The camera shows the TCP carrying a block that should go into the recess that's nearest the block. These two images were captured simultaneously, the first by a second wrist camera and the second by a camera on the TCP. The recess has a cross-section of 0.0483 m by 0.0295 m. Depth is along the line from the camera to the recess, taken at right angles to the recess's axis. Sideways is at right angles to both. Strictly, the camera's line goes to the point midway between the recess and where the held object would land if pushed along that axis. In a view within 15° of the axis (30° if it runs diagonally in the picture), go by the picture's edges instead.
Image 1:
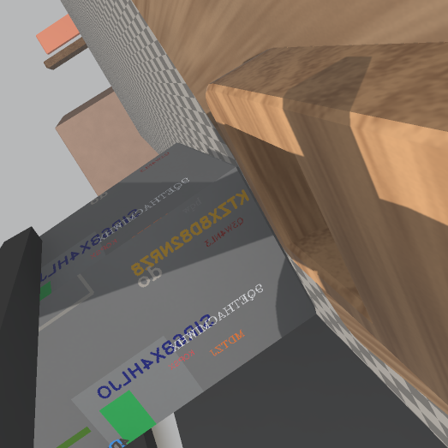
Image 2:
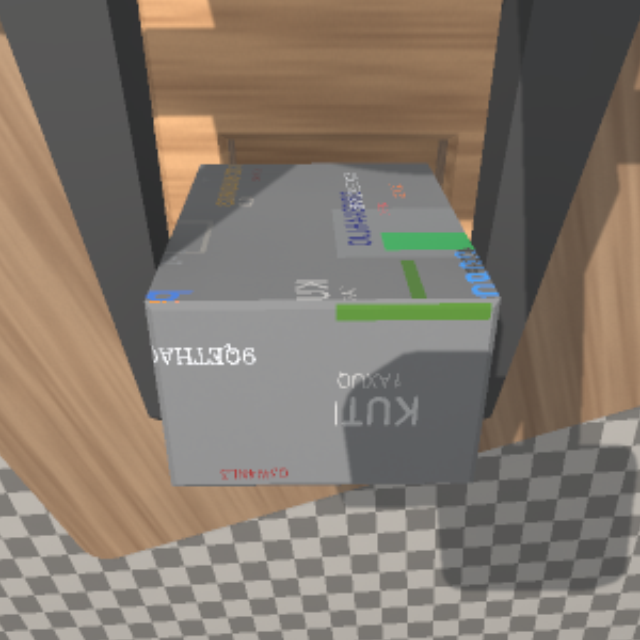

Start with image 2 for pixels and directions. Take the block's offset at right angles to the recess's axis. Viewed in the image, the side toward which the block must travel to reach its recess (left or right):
Right
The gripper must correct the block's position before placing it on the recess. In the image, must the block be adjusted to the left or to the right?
To the right
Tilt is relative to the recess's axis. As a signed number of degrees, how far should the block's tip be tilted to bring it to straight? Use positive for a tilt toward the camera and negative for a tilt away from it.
+9°
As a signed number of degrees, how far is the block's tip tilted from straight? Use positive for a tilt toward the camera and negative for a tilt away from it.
-9°
